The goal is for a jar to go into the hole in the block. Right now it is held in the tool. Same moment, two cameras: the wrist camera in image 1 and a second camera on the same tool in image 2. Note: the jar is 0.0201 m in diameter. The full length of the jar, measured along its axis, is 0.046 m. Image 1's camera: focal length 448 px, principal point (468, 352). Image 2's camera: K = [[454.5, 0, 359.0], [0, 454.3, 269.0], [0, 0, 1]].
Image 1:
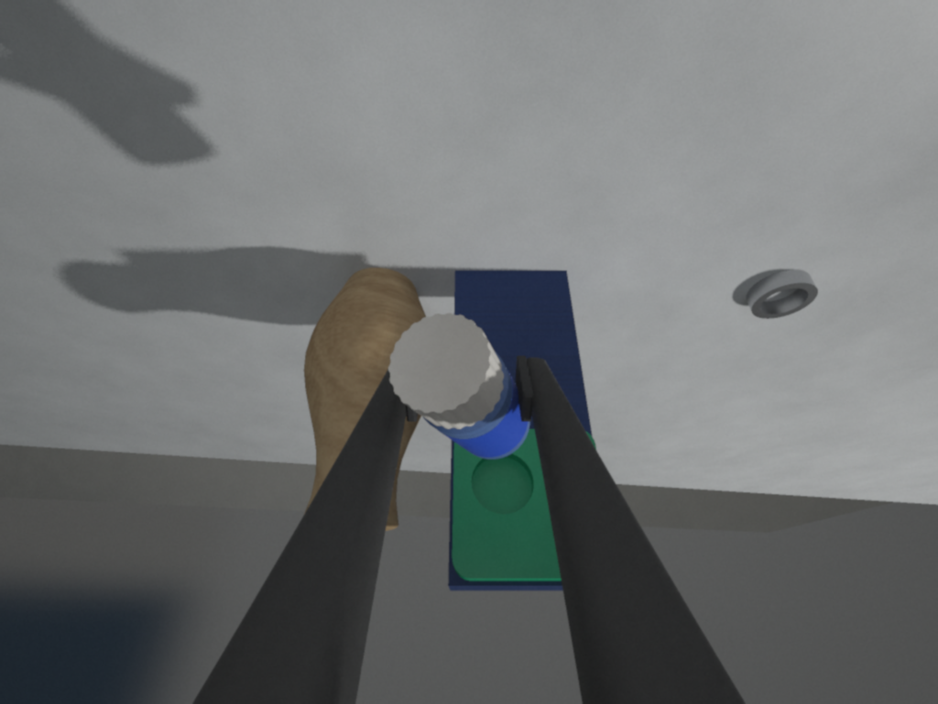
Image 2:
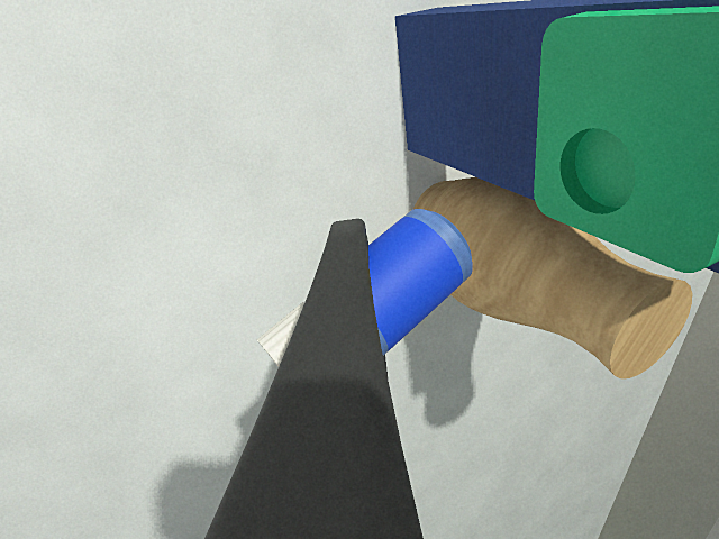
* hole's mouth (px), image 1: (502, 481)
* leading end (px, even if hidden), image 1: (493, 422)
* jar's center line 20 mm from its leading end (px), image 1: (475, 402)
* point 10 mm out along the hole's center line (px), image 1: (504, 473)
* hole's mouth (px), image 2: (594, 172)
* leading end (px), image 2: (444, 239)
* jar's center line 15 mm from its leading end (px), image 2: (397, 280)
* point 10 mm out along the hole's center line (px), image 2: (564, 184)
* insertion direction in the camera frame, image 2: [0.89, -0.35, 0.30]
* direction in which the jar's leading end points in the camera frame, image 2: [0.74, -0.61, 0.27]
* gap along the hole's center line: 42.1 mm
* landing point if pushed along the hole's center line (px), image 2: (579, 186)
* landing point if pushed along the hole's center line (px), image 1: (488, 470)
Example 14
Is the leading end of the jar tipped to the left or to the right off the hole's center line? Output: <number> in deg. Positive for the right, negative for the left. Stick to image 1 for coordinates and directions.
+13
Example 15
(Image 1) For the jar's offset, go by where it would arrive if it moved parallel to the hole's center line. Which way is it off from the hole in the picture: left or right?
Left
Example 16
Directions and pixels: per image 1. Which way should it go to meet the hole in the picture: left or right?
Right
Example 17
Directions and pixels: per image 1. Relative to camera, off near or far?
Far
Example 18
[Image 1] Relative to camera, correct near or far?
Near
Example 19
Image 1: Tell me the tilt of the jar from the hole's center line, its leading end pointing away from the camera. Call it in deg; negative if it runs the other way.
+12
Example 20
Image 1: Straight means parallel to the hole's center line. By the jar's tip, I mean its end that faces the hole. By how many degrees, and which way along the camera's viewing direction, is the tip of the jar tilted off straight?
12° away from the camera
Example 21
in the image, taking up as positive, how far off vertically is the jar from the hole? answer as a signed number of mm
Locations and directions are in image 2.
-2.0 mm
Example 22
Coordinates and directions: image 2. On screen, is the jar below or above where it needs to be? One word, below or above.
below
